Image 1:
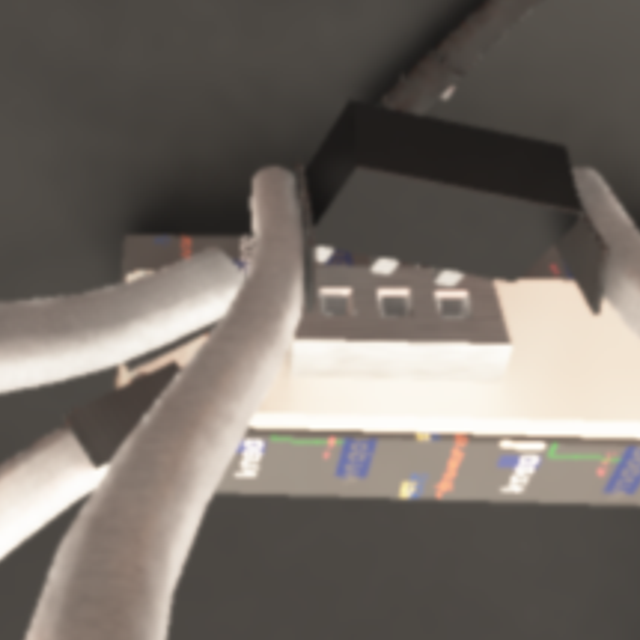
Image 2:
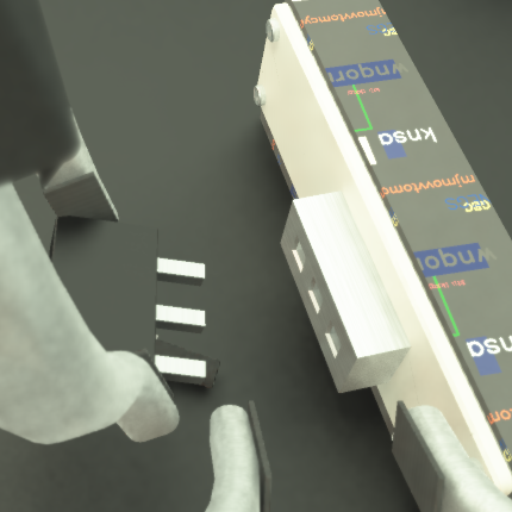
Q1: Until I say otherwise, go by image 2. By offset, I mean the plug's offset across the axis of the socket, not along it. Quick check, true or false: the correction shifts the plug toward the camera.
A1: False
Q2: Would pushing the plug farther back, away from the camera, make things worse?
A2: No
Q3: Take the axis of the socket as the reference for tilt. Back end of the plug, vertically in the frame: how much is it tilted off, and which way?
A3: 18°, up
